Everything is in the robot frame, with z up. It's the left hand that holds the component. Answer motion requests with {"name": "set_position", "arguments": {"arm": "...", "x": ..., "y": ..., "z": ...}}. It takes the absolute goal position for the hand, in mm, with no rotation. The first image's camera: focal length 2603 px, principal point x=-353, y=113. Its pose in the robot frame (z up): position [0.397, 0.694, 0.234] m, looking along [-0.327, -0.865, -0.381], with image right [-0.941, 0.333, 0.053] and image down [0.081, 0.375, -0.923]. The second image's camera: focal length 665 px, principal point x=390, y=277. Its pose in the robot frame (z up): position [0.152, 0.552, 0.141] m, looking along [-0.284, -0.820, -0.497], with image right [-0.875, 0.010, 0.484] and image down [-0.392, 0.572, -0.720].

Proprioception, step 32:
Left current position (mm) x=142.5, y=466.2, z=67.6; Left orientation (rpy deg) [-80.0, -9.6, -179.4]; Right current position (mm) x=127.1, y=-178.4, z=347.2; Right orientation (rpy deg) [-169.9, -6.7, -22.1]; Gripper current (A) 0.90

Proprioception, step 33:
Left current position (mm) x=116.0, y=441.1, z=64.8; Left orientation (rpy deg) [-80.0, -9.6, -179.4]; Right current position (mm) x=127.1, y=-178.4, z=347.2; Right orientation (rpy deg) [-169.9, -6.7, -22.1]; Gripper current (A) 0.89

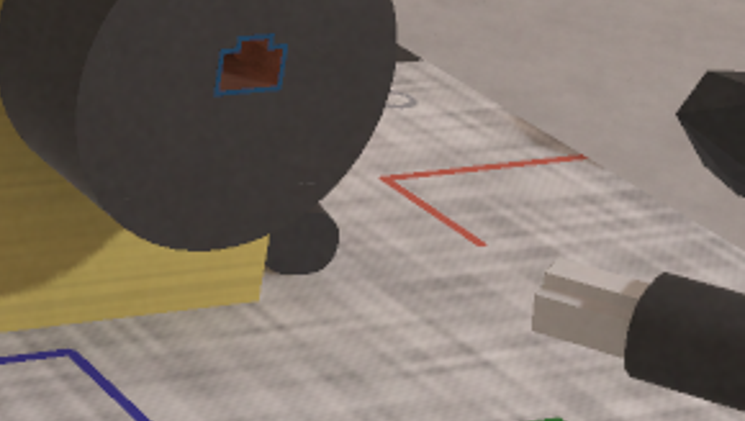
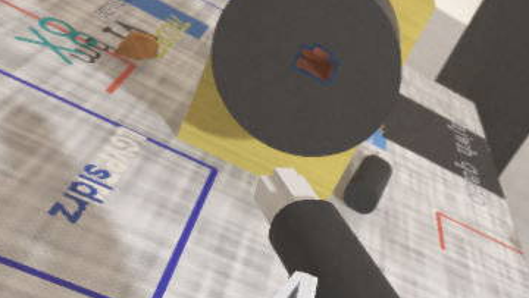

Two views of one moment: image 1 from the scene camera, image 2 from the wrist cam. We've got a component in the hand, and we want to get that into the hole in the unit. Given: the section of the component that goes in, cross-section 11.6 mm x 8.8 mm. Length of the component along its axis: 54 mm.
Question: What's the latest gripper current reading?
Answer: 0.89 A
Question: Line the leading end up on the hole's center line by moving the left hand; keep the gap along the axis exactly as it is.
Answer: {"name": "set_position", "arguments": {"arm": "left", "x": 115.4, "y": 441.1, "z": 68.1}}
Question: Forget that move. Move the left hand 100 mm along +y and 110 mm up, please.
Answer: {"name": "set_position", "arguments": {"arm": "left", "x": 116.0, "y": 541.1, "z": 174.8}}
